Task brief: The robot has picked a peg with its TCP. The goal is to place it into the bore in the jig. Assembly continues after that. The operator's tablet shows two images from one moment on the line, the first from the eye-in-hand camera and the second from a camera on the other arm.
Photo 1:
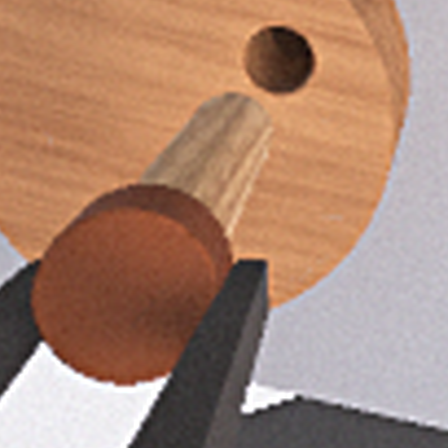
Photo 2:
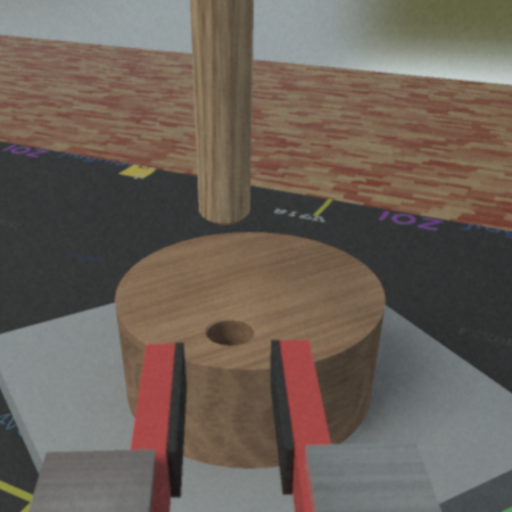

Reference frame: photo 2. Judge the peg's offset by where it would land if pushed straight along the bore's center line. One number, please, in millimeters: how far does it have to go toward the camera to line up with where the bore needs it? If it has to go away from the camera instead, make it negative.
+1.5 mm
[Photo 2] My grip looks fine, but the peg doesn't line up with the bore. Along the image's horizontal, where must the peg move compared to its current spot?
To the right of it.
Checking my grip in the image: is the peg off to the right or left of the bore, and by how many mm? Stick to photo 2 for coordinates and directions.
Left, 1.4 mm
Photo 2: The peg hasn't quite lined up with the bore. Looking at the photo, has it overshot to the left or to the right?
It has overshot to the left.
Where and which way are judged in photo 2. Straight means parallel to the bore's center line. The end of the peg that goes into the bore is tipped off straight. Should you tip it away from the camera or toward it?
toward
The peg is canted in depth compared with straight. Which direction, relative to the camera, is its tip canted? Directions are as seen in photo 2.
Away from the camera
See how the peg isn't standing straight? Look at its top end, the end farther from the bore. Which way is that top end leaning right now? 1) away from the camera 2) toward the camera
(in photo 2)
2
